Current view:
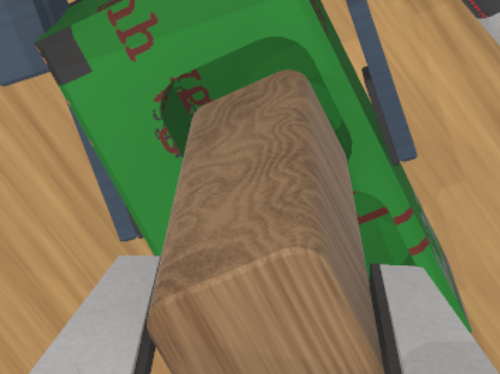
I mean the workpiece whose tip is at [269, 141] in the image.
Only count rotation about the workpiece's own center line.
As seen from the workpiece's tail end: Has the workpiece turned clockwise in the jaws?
no
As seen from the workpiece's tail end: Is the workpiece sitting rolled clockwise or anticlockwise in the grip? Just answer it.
anticlockwise
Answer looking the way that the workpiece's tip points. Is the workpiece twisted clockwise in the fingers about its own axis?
no
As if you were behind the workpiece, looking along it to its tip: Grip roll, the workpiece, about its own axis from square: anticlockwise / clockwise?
anticlockwise
